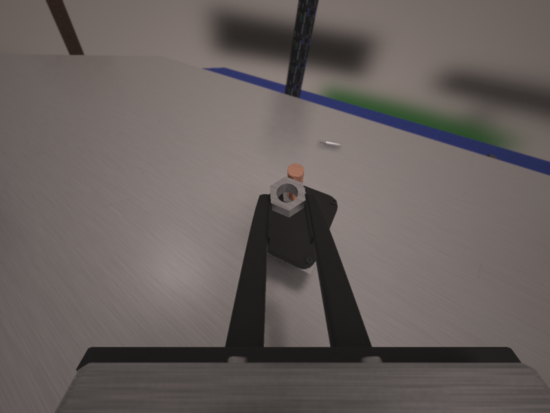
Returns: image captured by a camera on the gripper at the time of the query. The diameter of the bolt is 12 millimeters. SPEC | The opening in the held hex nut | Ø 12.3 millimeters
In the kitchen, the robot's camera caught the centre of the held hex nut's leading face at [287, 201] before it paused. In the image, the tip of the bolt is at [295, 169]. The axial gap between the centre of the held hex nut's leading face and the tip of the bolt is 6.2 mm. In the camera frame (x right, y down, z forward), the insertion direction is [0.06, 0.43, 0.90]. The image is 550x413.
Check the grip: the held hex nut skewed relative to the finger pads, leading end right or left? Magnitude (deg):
Right, 3.6°
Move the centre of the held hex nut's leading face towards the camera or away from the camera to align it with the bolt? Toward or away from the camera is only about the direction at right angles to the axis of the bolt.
Away
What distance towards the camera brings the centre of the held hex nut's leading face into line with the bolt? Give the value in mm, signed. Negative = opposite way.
-28
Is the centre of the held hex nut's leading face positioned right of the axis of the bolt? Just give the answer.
No
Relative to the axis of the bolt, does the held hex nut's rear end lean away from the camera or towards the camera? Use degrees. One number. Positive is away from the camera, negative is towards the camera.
0.0
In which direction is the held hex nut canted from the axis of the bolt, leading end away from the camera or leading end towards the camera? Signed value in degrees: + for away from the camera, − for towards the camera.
0.0
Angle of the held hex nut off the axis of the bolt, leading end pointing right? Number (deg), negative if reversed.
0.0
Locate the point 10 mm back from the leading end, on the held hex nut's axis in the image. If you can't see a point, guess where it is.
[287, 193]
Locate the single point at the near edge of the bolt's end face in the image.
[295, 176]
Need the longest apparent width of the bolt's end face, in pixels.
16 px
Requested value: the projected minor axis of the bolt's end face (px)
13 px
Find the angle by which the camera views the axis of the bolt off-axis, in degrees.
35.9°
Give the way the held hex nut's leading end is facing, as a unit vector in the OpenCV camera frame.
[0.06, 0.43, 0.90]
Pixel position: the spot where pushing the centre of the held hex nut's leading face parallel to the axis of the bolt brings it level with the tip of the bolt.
[287, 205]
